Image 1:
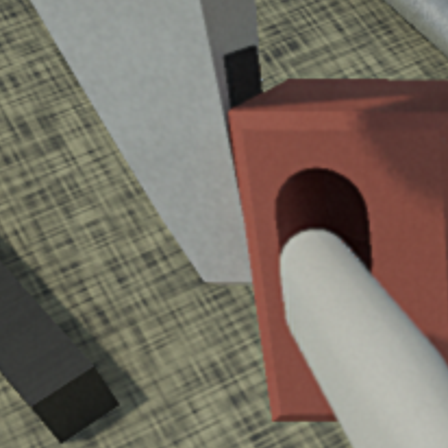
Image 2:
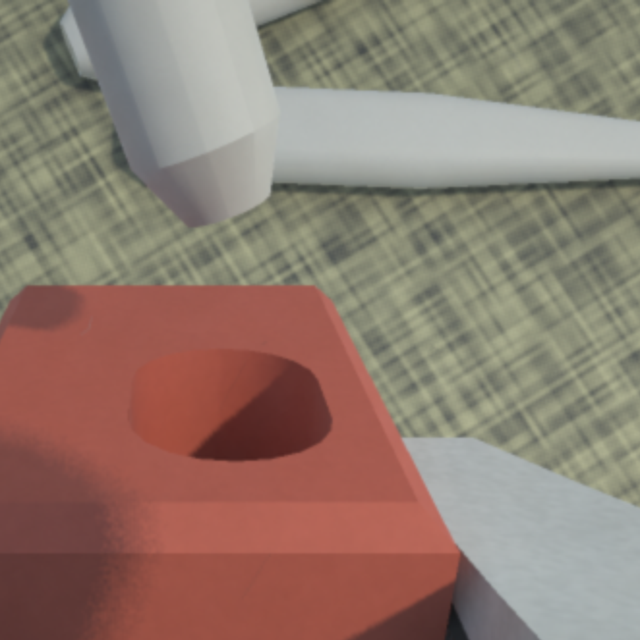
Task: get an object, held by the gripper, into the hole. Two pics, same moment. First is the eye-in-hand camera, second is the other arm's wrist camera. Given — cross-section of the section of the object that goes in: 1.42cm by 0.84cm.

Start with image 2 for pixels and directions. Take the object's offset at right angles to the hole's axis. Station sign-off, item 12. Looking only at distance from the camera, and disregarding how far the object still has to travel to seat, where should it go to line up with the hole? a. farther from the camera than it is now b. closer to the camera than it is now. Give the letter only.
b
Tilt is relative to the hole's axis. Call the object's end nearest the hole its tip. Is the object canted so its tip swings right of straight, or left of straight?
Right
